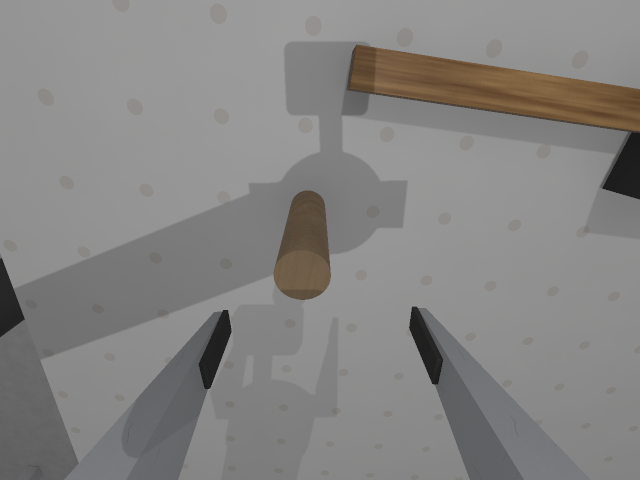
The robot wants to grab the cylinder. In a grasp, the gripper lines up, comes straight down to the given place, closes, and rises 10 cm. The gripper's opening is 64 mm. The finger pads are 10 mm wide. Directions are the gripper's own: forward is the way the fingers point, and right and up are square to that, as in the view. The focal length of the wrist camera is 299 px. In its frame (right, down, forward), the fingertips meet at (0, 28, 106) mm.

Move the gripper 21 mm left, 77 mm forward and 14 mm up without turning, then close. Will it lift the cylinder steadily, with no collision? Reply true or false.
false
